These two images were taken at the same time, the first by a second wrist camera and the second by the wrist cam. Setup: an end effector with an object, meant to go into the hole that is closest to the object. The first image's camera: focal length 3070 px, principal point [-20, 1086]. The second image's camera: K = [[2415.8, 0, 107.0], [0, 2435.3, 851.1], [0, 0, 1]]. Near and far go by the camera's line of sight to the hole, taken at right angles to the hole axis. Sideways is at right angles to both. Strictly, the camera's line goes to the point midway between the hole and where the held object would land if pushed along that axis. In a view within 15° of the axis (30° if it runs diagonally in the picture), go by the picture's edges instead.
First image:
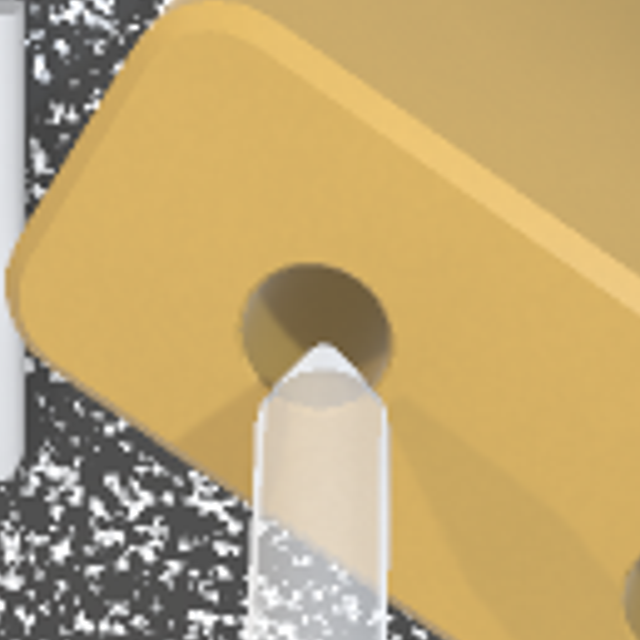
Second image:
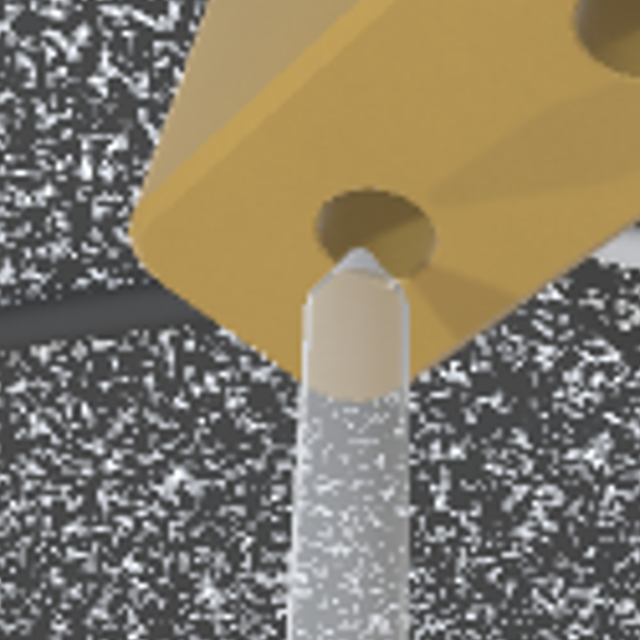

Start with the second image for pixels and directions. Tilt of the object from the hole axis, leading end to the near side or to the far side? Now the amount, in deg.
13.5 degrees to the far side
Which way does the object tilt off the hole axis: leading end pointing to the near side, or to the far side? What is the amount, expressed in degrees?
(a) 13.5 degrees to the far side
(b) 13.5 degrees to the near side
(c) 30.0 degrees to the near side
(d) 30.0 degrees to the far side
a
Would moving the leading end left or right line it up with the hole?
right
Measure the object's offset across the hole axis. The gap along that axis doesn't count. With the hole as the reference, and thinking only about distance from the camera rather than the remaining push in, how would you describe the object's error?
Closer to the camera than the target
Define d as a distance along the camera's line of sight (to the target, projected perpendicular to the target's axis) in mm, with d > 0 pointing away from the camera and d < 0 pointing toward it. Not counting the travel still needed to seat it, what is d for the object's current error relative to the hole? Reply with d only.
-2
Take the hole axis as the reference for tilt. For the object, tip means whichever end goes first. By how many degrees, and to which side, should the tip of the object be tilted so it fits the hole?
8.0° to the right
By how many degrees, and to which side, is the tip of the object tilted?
8.0° to the left
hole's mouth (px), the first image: [314, 339]
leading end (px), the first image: [323, 358]
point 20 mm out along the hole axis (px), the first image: [238, 471]
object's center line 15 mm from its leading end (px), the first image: [320, 494]
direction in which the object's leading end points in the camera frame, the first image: [0.09, -0.73, 0.68]
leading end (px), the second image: [358, 259]
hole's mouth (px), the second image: [376, 238]
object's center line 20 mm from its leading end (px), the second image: [353, 405]
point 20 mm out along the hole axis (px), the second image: [326, 414]
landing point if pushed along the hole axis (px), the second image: [369, 221]
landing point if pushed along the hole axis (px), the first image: [339, 330]
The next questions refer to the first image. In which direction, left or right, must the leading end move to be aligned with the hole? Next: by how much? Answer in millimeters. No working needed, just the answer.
1 mm left
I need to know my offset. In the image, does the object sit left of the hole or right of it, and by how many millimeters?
Right of it, 1 mm
